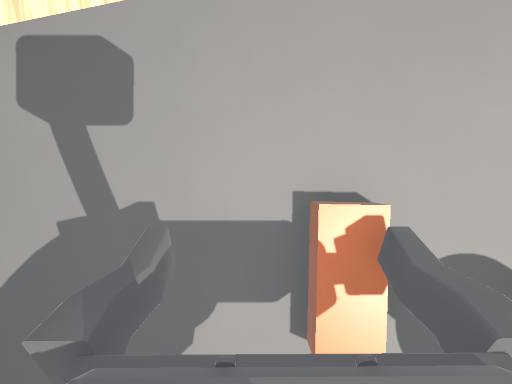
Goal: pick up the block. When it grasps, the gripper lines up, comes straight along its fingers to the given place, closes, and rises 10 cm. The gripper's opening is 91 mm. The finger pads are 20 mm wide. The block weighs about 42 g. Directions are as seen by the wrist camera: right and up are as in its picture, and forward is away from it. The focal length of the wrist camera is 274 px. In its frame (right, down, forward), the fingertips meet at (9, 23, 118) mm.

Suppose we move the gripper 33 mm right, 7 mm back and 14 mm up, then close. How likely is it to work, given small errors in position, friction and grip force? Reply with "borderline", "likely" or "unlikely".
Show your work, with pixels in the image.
Open fingertips: (248, 214) and (471, 214)
Their height above the table: 33 mm
Way in: clear.
Between the pads: nothing. They close 10 mm short of it.
Answer: unlikely

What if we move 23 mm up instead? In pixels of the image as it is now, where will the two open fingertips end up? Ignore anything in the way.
(172, 190) and (382, 190)

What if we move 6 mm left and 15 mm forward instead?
(168, 239) and (355, 238)
